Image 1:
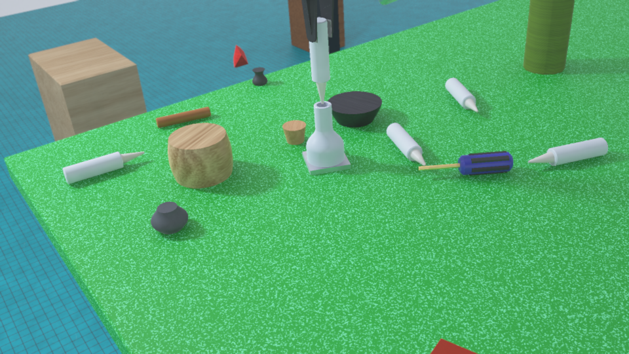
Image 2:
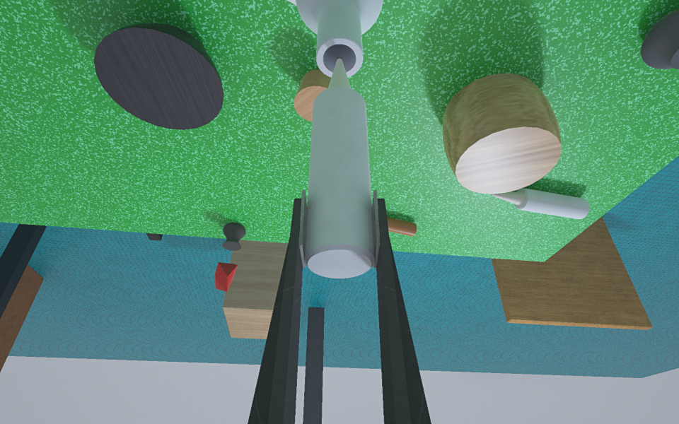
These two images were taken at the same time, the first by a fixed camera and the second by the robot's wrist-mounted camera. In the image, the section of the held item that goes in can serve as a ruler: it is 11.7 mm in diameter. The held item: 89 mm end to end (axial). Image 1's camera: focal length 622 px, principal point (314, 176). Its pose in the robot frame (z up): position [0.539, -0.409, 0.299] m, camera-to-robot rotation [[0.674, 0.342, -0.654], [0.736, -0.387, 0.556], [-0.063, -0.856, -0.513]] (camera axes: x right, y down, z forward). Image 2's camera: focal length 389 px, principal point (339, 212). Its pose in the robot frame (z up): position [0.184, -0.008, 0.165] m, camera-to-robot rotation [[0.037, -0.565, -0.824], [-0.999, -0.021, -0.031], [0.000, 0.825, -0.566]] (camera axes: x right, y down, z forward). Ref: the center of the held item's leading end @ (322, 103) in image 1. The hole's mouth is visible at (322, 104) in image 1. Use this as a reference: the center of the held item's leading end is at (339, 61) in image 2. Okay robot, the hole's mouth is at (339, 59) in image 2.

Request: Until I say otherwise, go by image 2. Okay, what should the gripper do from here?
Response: It's lined up and straight, so slide it straight in.
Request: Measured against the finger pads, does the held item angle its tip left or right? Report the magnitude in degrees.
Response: 0 degrees
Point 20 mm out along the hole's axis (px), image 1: (321, 86)
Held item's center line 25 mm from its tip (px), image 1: (321, 81)
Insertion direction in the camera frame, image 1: [0.06, 0.86, 0.51]
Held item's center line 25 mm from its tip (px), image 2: (339, 103)
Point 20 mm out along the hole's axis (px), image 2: (339, 92)
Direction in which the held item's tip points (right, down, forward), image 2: [0.00, -0.82, 0.57]
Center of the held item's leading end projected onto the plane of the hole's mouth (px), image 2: (339, 59)
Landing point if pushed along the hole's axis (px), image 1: (322, 104)
